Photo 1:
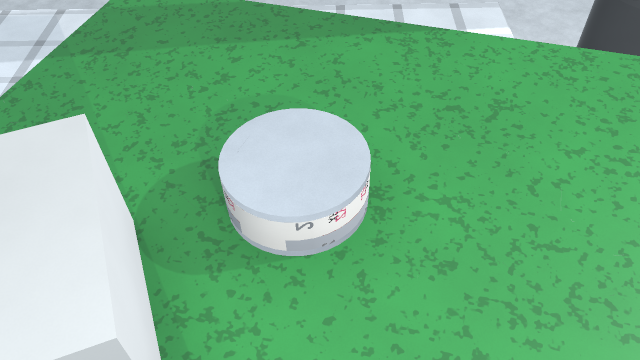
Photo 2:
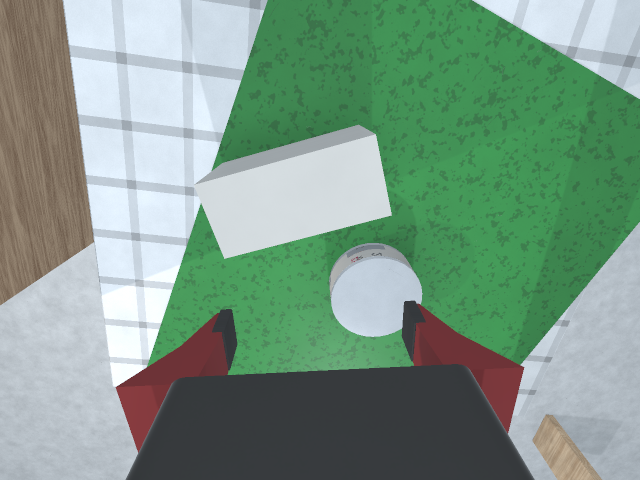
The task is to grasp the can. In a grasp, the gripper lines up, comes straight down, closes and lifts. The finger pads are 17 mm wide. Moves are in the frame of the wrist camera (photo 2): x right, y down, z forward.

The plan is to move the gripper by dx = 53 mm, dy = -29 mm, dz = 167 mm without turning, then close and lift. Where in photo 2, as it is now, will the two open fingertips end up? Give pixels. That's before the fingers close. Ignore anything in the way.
(336, 250) and (416, 247)

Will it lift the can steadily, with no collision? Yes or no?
No

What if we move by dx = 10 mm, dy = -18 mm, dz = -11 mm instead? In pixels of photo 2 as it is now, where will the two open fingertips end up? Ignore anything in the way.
(251, 291) and (431, 282)

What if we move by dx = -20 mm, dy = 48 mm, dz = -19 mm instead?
(172, 460) and (362, 450)
